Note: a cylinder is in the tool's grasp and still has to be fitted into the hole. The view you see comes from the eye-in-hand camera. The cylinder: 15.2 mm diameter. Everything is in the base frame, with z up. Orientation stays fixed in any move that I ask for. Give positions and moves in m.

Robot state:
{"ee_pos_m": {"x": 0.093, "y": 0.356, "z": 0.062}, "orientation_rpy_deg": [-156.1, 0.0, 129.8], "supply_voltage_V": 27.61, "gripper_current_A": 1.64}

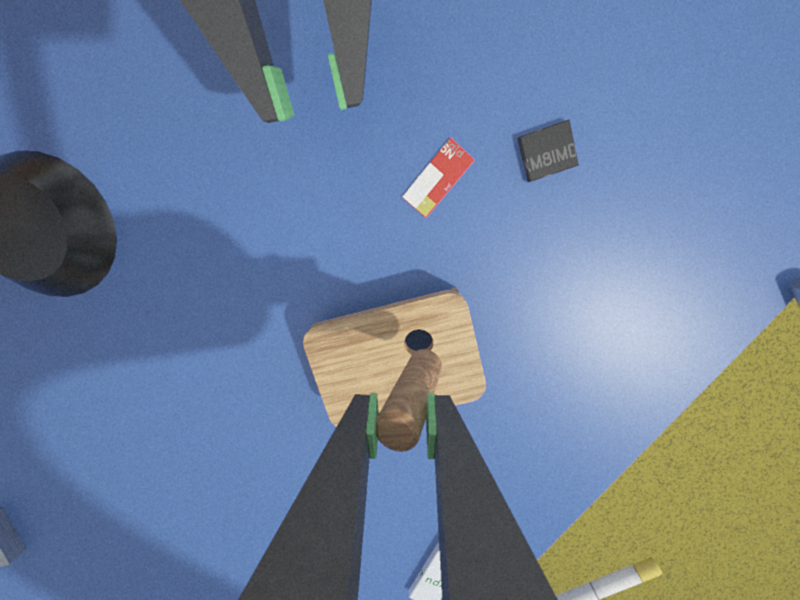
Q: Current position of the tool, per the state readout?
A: {"x": 0.093, "y": 0.356, "z": 0.062}
